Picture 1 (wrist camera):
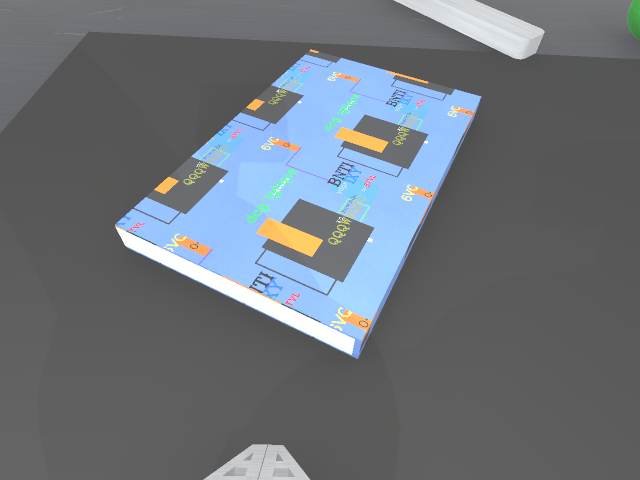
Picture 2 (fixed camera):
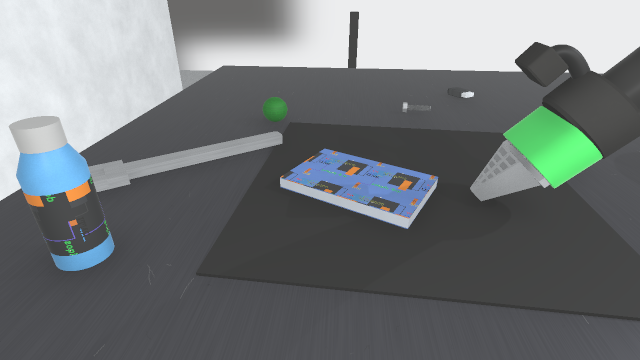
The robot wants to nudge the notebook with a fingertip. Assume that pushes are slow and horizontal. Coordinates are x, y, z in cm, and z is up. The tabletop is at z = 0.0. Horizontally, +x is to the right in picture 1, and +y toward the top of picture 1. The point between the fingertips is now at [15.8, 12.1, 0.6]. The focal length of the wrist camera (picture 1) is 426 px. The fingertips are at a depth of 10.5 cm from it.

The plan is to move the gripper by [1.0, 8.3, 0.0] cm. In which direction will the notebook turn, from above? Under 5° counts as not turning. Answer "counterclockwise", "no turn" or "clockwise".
no turn

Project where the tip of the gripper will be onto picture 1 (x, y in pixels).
[313, 225]

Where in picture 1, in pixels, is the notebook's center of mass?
[327, 161]
